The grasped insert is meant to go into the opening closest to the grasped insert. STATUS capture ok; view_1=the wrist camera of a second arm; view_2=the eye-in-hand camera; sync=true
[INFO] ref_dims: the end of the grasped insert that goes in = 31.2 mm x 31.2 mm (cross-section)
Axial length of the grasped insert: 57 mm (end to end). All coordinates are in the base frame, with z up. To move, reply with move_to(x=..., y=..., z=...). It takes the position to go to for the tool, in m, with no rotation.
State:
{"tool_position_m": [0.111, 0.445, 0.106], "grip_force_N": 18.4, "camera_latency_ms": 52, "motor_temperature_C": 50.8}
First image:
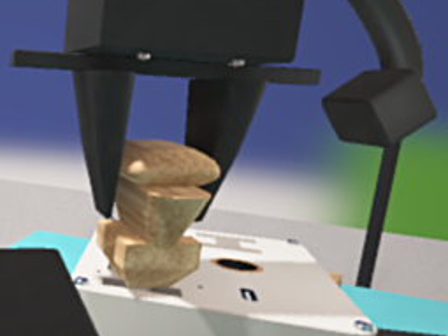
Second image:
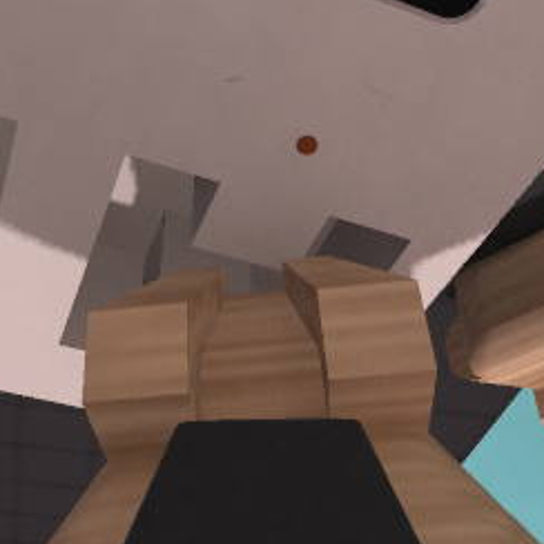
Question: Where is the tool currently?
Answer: [0.111, 0.445, 0.106]
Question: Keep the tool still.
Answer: move_to(x=0.111, y=0.445, z=0.106)
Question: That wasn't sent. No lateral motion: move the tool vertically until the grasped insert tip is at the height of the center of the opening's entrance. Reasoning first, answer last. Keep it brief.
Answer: Now at [0.111, 0.445, 0.106]
Move by [0.000, 0.000, -0.001]
x: 0.111 + 0.000 = 0.111
y: 0.445 + 0.000 = 0.445
z: 0.106 - 0.001 = 0.105
=> move_to(x=0.111, y=0.445, z=0.105)
